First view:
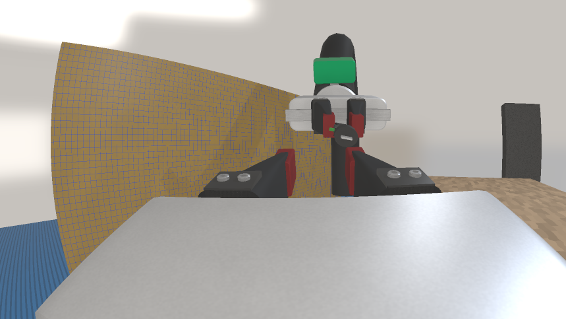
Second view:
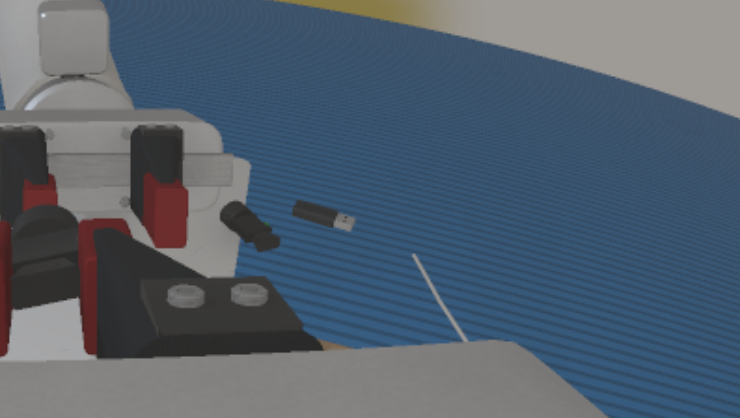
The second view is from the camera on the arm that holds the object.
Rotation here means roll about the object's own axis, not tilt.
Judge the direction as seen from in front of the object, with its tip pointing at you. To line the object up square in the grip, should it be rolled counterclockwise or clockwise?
counterclockwise
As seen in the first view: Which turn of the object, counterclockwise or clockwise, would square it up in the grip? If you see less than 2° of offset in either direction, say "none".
counterclockwise
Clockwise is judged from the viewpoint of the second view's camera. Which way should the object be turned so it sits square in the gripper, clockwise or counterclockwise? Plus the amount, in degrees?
clockwise, 11°
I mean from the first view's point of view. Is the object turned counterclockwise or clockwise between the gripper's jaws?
clockwise
